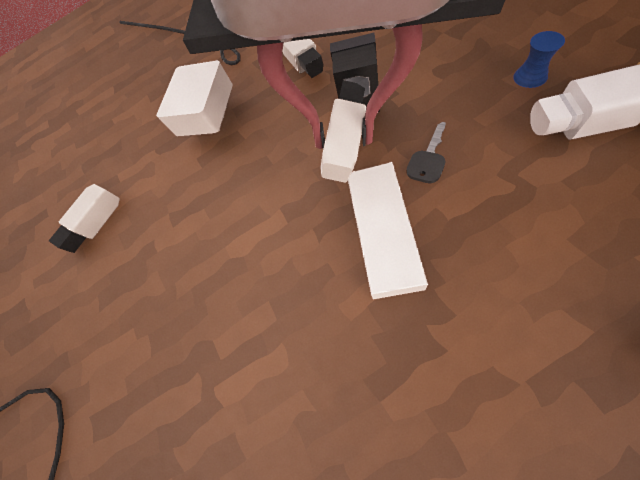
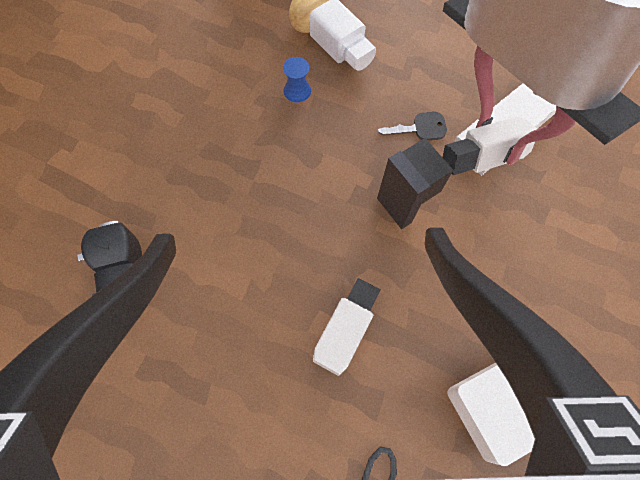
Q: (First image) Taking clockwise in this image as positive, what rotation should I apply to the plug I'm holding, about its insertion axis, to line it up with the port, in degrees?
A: -18°
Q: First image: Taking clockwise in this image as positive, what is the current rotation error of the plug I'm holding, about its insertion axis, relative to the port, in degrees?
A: +18°
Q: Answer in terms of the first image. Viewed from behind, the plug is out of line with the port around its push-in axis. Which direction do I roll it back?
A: Counterclockwise
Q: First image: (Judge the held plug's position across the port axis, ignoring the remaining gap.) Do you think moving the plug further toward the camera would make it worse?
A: Yes
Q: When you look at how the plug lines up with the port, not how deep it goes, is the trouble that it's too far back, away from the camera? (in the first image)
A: No
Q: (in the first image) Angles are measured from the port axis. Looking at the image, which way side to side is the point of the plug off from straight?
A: Right
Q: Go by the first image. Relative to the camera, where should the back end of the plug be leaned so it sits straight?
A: Toward the camera
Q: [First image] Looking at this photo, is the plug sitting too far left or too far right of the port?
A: It's sitting too far left.
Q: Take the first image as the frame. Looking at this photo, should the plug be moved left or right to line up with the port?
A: It should be moved right.
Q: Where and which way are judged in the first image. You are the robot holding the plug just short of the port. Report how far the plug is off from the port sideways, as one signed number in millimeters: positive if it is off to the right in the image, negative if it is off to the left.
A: -3 mm
